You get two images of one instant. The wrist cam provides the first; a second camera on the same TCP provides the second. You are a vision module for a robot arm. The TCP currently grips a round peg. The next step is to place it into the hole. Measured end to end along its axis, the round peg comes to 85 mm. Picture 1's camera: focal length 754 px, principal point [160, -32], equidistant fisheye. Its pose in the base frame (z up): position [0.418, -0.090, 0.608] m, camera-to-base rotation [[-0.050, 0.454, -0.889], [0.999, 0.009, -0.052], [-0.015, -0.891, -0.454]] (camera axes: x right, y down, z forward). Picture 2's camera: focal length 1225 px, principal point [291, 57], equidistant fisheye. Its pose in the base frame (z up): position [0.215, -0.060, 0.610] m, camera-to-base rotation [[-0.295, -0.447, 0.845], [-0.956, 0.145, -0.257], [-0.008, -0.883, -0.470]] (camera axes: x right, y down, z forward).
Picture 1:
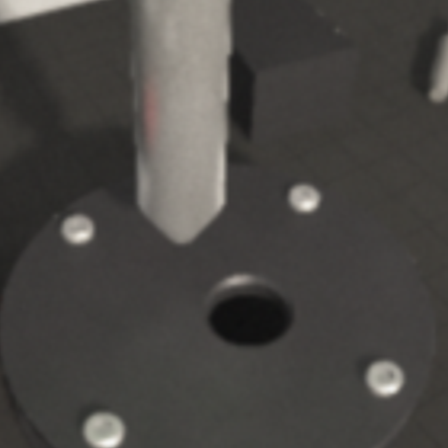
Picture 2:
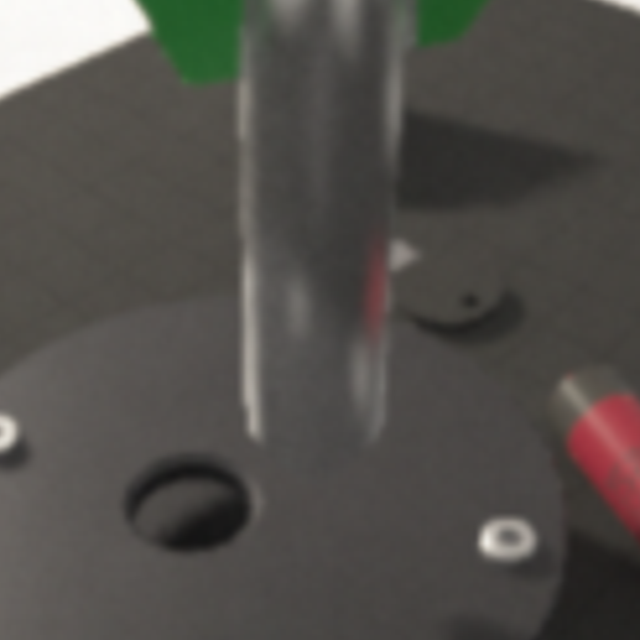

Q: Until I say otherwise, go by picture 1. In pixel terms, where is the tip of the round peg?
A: [180, 232]
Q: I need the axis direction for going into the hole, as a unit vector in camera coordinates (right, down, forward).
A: [0.02, 0.89, 0.45]
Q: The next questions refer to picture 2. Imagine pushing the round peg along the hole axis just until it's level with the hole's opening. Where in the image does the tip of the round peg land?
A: [313, 533]
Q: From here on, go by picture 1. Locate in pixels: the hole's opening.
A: [248, 310]
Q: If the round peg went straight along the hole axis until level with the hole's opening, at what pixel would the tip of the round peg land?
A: [180, 272]
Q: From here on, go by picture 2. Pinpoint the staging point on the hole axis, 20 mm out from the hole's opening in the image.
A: [182, 395]
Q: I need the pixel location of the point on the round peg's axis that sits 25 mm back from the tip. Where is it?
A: [317, 320]
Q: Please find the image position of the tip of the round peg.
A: [314, 470]
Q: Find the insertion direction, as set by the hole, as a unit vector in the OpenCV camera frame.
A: [0.01, 0.88, 0.47]
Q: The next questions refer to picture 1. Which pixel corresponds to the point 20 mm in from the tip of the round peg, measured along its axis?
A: [180, 157]
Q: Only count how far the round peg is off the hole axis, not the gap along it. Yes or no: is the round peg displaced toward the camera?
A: No
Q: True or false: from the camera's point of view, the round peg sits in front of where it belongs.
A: False
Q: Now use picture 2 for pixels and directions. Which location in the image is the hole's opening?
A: [192, 501]
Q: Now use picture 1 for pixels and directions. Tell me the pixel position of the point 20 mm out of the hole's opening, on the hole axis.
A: [255, 245]
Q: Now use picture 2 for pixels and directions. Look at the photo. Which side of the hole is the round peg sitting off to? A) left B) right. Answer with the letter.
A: B
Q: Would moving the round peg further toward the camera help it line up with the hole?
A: No
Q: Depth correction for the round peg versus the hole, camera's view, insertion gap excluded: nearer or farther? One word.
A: farther
